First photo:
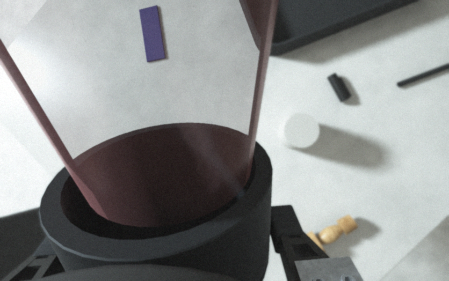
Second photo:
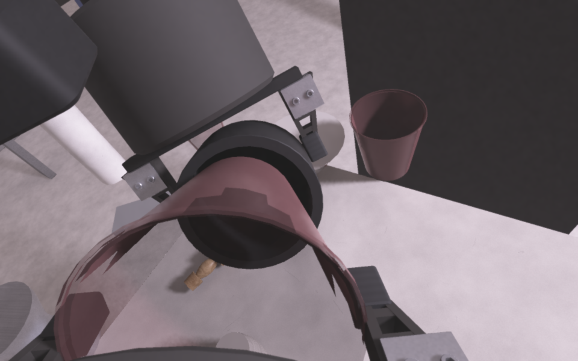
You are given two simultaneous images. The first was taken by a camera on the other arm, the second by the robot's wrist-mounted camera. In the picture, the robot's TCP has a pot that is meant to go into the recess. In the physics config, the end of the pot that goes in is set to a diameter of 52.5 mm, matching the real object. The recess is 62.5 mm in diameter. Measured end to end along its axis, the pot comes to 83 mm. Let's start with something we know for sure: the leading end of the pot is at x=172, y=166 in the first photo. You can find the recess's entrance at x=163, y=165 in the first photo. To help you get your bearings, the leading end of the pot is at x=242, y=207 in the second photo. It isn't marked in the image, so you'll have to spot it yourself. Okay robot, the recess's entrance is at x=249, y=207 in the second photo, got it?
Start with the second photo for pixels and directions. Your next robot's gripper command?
Move the pot 4 mm right. Then push it straight in.
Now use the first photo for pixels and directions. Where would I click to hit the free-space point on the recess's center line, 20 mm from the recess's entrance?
x=153, y=110
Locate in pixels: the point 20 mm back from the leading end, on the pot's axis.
x=162, y=110
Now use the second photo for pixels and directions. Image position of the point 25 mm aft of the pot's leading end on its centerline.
x=237, y=233
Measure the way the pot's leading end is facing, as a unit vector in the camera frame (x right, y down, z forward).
[-0.06, -0.35, 0.93]
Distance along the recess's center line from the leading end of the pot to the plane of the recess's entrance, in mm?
1 mm
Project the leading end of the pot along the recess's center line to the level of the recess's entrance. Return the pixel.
x=242, y=207
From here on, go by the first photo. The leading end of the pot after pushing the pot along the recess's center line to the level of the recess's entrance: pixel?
x=172, y=168
